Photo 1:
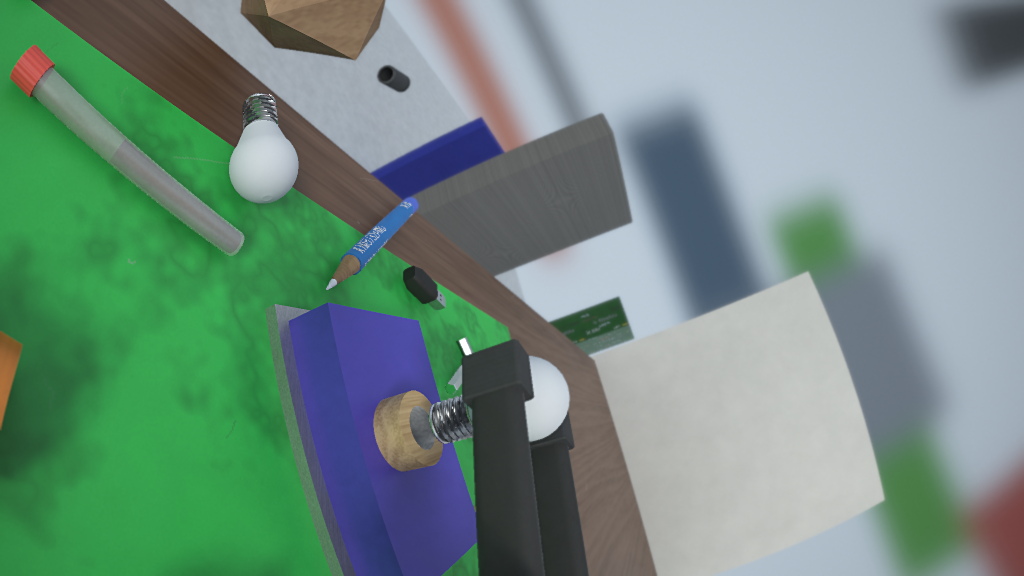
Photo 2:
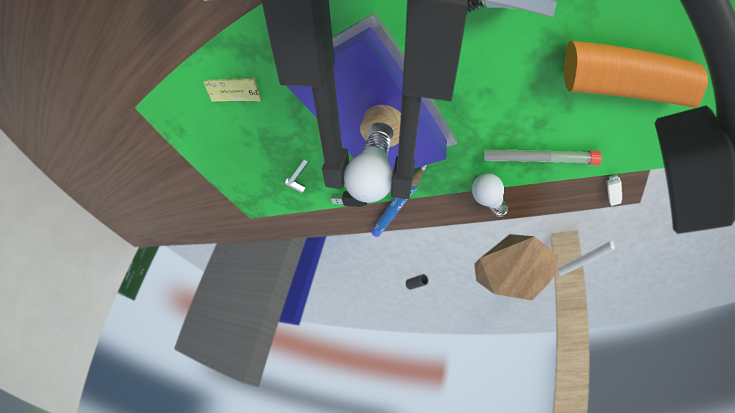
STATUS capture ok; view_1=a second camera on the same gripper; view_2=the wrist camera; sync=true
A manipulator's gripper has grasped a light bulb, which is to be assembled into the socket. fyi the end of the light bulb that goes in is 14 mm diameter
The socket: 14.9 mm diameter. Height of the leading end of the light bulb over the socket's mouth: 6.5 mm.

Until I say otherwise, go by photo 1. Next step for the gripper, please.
It's lined up and straight, so push it straight in.

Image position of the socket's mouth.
[422, 427]

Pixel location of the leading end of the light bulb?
[439, 423]

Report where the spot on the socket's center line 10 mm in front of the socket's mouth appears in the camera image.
[449, 420]

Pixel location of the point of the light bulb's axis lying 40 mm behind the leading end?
[557, 388]

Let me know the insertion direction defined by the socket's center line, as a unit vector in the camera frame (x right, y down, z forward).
[-0.91, 0.35, 0.23]

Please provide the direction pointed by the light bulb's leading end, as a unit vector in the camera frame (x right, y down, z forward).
[-0.91, 0.35, 0.22]

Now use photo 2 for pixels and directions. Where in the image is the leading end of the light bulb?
[379, 139]

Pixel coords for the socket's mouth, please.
[381, 132]

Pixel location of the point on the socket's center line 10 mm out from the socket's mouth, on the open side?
[378, 143]

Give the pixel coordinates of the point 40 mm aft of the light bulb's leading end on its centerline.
[364, 193]

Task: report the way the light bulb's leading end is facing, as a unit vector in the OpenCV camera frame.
[0.20, -0.80, 0.56]

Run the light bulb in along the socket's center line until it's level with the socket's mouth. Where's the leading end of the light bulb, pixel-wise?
[381, 131]

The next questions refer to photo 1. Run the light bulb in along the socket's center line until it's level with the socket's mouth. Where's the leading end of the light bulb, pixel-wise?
[422, 428]
